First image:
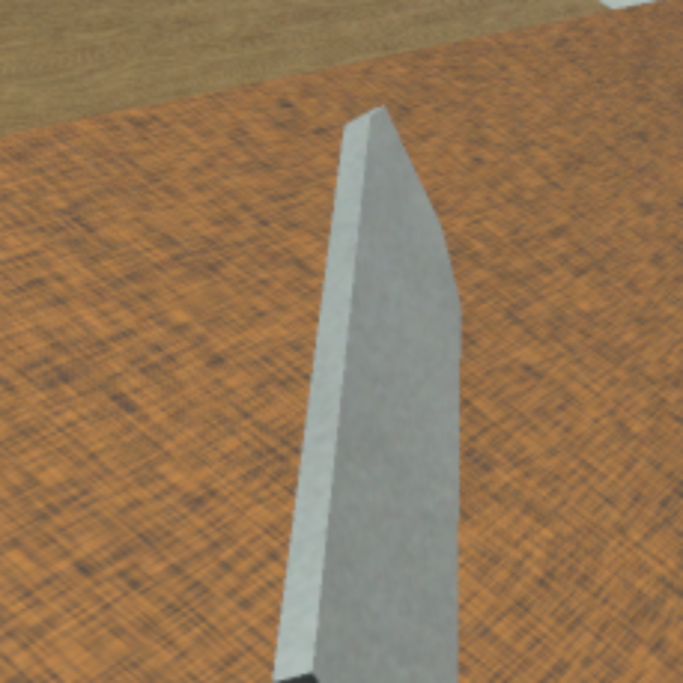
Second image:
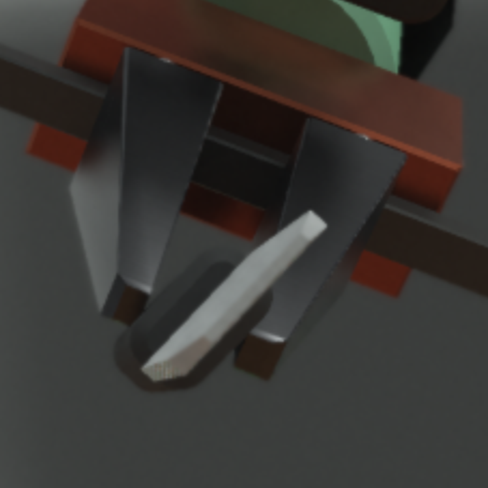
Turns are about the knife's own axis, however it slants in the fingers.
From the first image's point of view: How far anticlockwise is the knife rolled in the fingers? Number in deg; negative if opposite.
21
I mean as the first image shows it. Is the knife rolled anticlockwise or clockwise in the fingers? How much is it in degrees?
anticlockwise, 21°
